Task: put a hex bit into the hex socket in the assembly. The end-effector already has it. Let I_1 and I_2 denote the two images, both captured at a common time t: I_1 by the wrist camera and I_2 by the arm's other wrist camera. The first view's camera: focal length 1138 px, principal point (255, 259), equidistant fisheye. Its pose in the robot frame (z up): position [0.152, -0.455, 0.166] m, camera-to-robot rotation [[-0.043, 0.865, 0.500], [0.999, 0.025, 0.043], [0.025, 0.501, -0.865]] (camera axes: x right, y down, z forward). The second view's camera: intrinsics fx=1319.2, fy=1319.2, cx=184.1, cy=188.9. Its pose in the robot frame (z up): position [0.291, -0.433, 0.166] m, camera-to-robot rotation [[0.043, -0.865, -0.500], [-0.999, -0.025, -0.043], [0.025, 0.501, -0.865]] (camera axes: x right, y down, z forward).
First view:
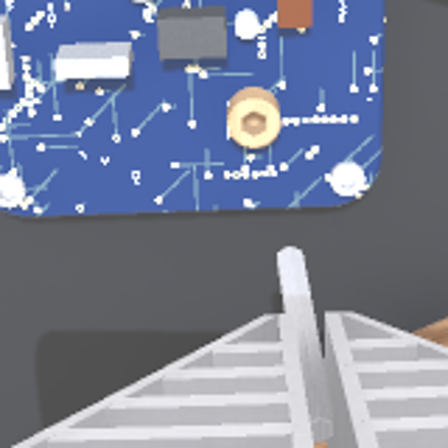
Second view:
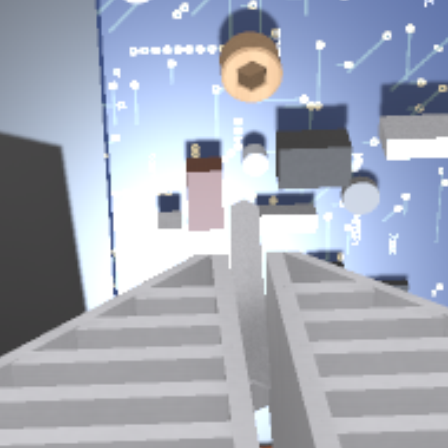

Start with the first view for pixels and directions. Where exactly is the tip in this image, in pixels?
(289, 257)
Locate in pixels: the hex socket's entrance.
(254, 124)
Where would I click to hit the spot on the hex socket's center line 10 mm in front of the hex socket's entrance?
(255, 153)
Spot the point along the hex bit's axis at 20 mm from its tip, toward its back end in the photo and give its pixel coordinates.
(307, 358)
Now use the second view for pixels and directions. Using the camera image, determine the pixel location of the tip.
(244, 212)
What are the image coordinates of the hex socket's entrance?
(252, 76)
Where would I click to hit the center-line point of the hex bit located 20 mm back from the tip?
(249, 318)
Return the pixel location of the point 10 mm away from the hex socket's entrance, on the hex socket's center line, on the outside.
(257, 111)
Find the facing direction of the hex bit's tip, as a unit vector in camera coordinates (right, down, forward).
[0.02, -0.47, 0.88]
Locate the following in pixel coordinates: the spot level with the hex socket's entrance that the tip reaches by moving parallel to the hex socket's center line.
(226, 65)
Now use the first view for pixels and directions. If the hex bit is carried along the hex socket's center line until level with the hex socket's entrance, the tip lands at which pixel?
(277, 134)
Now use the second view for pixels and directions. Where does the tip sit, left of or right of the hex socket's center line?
left
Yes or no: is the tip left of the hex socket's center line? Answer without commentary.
yes
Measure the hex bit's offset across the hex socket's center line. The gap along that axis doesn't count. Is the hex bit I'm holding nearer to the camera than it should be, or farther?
It's nearer than it should be.
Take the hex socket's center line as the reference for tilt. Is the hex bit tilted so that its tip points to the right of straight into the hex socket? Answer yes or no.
yes
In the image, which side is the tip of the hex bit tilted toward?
Right
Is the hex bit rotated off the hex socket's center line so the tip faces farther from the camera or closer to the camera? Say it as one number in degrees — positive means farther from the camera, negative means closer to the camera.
+2
